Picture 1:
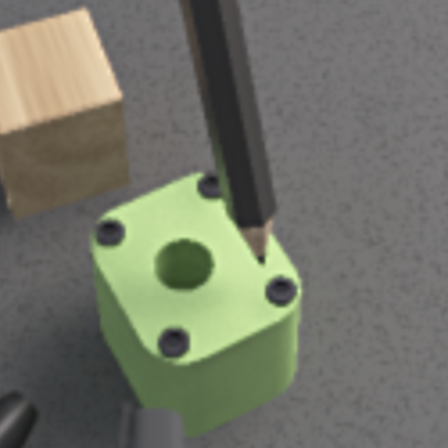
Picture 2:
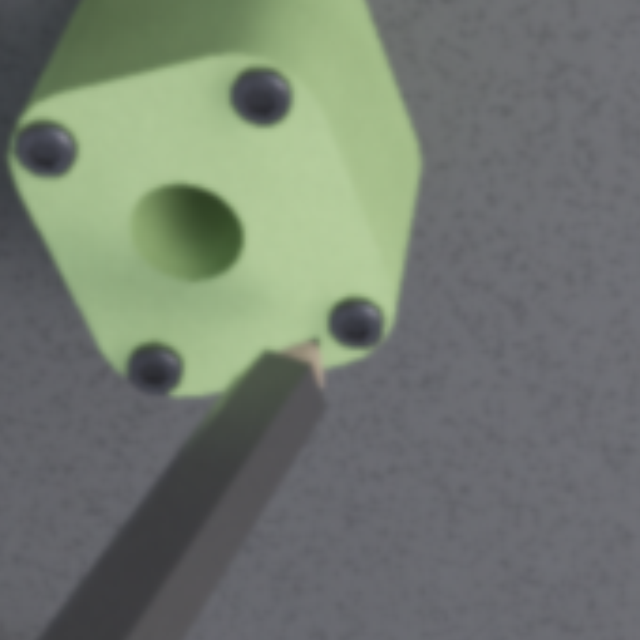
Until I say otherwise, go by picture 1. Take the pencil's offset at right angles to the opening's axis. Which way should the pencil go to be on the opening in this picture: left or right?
left

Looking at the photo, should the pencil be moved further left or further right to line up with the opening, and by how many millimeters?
Further left, 16.6 mm

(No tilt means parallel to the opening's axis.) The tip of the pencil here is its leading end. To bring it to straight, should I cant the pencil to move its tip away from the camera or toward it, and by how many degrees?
Tip away from the camera, 11°

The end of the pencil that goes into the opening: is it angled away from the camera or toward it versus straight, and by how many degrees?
Toward the camera, 11°

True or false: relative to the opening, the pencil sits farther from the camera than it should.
False

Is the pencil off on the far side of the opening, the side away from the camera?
No

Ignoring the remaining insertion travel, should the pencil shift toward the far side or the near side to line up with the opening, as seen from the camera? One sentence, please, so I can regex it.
It should shift toward the far side.

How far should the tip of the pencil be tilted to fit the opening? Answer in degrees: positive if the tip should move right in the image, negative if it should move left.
-9°

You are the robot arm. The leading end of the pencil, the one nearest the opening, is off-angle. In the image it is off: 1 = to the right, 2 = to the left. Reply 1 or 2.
1
